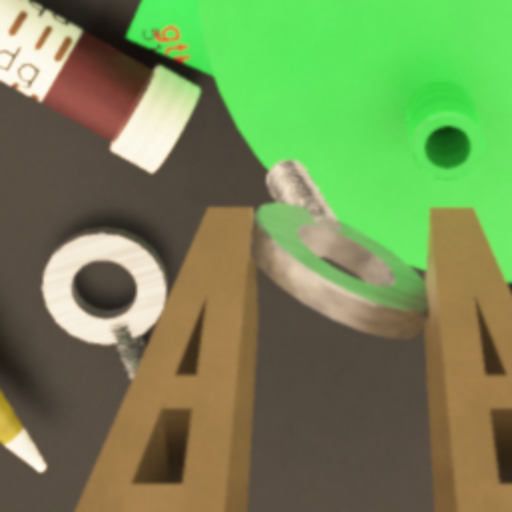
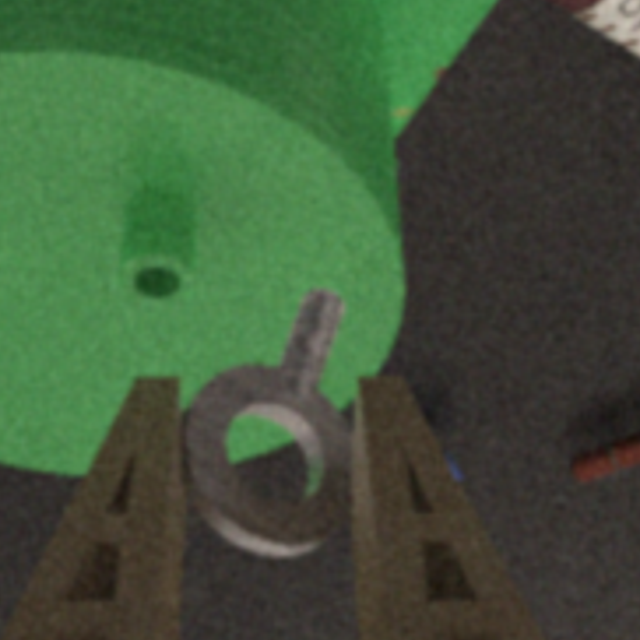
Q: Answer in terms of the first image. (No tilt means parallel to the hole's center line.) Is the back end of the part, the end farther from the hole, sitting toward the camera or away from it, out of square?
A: Away from it
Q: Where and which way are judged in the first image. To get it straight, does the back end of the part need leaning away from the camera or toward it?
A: Toward the camera
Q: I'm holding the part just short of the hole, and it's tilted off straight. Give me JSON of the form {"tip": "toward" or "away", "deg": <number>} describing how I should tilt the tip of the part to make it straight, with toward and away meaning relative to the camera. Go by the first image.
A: {"tip": "away", "deg": 2}
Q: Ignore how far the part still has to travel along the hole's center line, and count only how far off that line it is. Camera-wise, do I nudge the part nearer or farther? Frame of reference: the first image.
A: nearer
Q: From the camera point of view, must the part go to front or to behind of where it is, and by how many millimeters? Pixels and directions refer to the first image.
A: To front, 1 mm
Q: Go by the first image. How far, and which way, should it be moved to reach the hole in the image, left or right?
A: 19 mm right
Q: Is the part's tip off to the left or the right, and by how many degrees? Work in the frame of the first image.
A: The left, 16°
